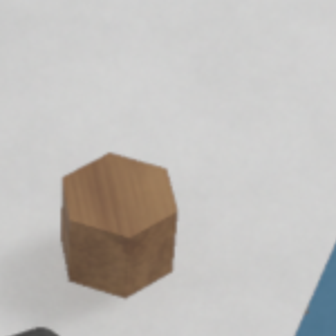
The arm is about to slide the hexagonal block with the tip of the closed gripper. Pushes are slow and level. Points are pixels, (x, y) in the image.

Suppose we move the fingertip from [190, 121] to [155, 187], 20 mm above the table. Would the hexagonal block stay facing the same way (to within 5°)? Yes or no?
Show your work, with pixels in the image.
In the image, it goes mostly down.
The center of mass is at [117, 225]. Projected to the push's height, it's at [118, 206].
The push's line passes right of the center of mass.
Pushing down, right of the center of mass, turns it clockwise.
Answer: No
